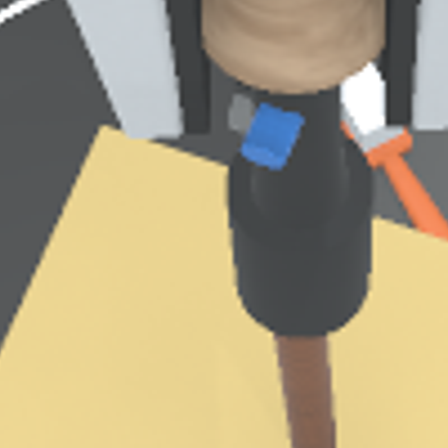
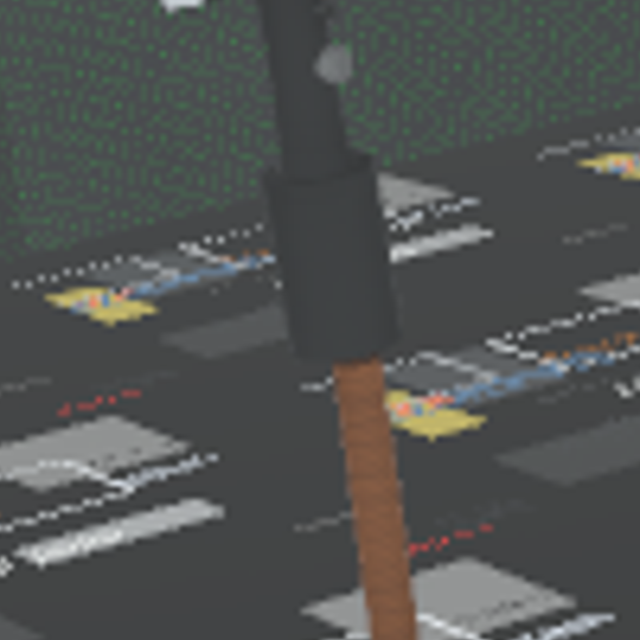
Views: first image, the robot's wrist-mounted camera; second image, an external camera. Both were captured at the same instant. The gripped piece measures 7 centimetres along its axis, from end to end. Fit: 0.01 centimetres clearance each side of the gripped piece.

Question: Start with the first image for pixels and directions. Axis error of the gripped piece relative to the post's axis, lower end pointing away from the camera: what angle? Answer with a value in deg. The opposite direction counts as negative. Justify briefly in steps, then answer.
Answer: Lower end at [303, 277]
30 mm back along its center line: [298, 134]
If it were straight, that would be at [289, 150]
The difference has a component of 14.5 px away from the camera
At about 11.07 px/mm, that's 14.5 / 11.07 = 1.3 mm
Its rear end leans asin(1.3 / 30) = 2° that way, so its lower end points towards the camera
=> -2

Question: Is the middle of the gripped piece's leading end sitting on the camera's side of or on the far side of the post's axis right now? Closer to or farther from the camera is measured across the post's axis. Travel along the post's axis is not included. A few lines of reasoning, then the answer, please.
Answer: The first image: lower end at [303, 277], post at [296, 294]
The second image: lower end at [347, 344], post at [356, 360]
Let g be the gap along the axis, d the offset away from the first image's camera, and s the offset to the right in the first image
s ≈ 0.9 mm
In the first image it looks 1.5 mm out along the axis: 0.35 g + 0.94 d - 0.01 s = 1.5
In the second image it looks 1.9 mm out along the axis: 0.97 g - 0.25 d - 0.01 s = 1.9
Solving: g = 2.2 mm, d = 0.8 mm
=> far side
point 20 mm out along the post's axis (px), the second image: [332, 184]
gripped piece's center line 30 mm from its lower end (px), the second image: [303, 83]
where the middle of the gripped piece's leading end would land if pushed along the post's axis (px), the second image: [349, 363]
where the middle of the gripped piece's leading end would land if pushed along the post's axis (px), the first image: [303, 285]
